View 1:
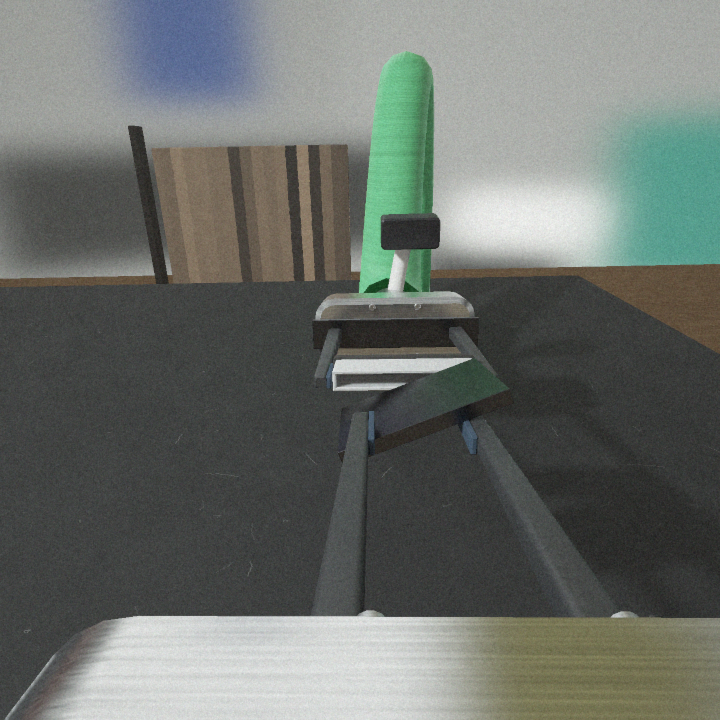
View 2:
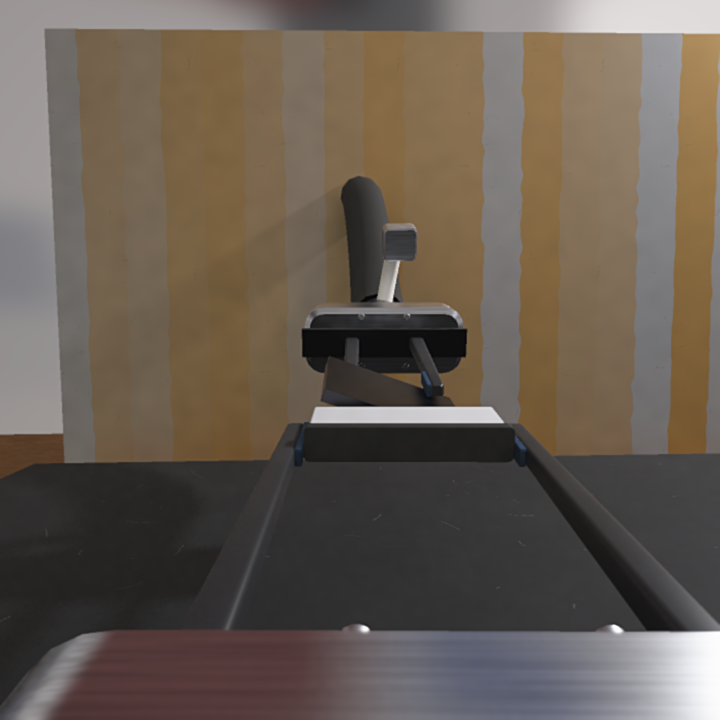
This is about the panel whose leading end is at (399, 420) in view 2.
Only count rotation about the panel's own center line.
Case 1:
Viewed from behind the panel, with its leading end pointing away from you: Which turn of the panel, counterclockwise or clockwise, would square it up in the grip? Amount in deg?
Clockwise, 20 degrees
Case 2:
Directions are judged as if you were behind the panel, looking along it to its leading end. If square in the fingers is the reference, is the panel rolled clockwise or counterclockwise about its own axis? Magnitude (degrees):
Counterclockwise, 20 degrees
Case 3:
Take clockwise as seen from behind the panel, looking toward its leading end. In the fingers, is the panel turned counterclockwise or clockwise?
Counterclockwise
